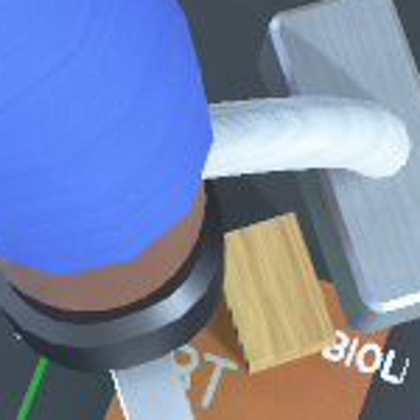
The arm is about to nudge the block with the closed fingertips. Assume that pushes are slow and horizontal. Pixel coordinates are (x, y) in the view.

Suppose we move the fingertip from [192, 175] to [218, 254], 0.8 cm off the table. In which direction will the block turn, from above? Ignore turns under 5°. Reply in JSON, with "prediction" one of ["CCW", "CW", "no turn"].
{"prediction": "CCW"}
